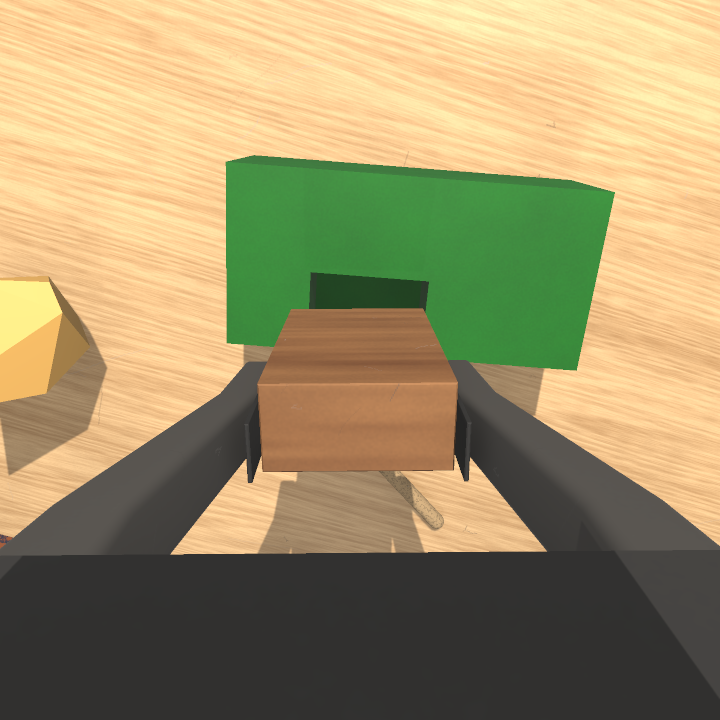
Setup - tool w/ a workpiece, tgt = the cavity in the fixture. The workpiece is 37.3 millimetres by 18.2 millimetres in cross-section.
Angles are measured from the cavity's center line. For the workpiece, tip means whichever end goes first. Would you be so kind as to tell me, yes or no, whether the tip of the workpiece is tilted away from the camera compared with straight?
Yes
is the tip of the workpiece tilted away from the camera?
yes
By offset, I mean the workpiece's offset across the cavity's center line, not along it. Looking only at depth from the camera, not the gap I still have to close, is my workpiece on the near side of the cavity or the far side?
It's on the far side.
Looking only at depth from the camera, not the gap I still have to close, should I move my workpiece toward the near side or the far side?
Toward the near side.
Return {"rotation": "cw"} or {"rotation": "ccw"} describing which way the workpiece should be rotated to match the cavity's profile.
{"rotation": "cw"}
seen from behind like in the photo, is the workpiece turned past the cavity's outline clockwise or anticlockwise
anticlockwise
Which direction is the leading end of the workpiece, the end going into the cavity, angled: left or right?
left
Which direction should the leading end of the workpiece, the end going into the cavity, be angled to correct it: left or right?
right
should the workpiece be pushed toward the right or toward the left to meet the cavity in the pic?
toward the right
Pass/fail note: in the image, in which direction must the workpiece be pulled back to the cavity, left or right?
Right
